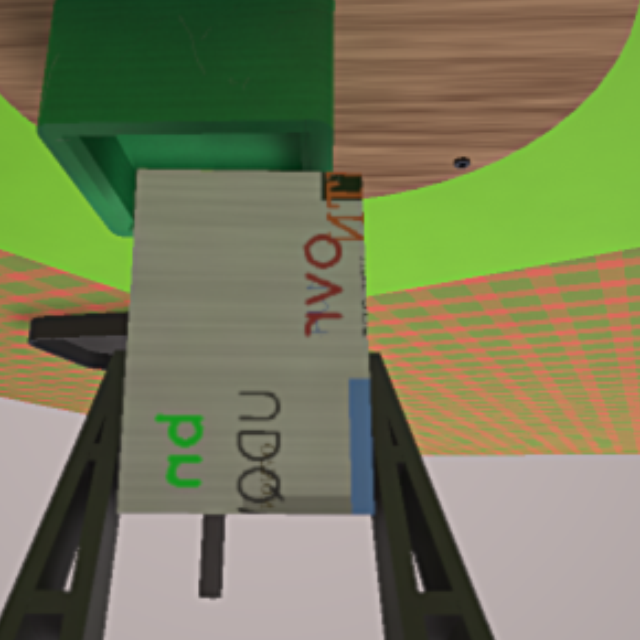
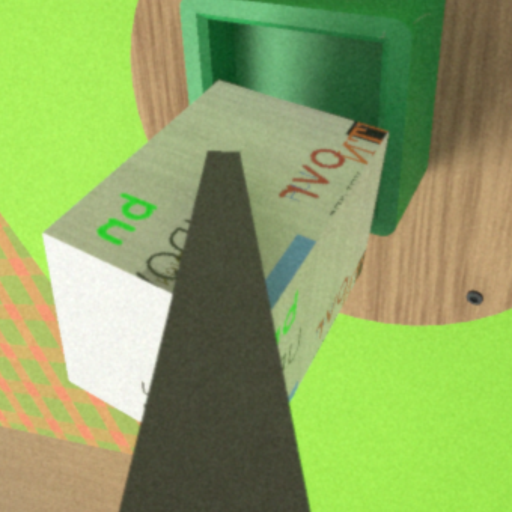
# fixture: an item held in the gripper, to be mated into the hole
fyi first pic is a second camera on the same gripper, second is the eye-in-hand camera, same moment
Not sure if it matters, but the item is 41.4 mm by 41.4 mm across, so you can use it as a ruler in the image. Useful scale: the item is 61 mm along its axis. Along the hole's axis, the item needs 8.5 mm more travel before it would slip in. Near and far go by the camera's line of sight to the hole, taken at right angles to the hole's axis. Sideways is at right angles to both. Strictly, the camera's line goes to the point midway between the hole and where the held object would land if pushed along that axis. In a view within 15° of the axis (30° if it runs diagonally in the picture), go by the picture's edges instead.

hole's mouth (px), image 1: [204, 189]
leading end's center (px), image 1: [249, 215]
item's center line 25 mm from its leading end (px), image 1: [248, 329]
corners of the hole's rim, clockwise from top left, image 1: [74, 140], [299, 138], [305, 227], [132, 228]
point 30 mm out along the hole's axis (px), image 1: [196, 318]
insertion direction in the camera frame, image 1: [0.03, -0.96, 0.28]
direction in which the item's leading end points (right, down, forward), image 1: [0.01, -0.96, 0.27]
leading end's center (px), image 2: [291, 177]
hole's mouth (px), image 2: [287, 117]
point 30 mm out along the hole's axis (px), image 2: [228, 180]
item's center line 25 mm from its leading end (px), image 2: [242, 239]
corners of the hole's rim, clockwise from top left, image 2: [203, 21], [379, 46], [370, 212], [215, 171]
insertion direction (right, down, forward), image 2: [0.50, -0.46, 0.73]
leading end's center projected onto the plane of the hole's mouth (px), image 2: [305, 159]
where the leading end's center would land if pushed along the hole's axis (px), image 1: [251, 179]
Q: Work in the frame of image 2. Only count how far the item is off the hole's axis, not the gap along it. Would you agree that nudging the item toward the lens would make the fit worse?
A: No
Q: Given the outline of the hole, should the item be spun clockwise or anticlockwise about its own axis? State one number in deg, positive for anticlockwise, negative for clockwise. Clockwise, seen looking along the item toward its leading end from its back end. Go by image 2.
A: 6.2
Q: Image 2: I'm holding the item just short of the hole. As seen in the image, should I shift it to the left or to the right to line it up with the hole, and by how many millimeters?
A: To the left, 10.4 mm
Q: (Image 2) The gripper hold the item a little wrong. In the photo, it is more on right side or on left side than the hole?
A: Right side
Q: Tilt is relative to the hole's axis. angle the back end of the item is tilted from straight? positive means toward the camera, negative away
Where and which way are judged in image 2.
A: -1.5°
